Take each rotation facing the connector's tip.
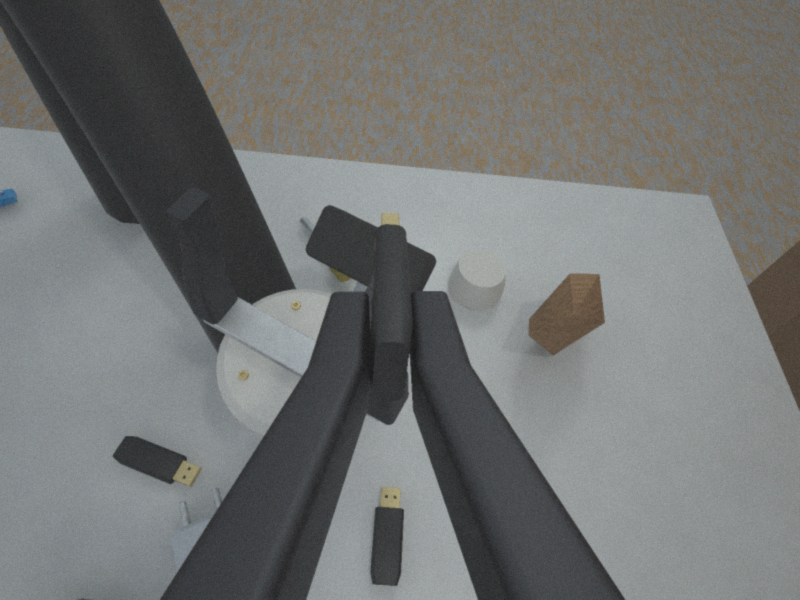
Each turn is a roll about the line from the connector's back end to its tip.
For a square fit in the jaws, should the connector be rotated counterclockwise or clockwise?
Clockwise
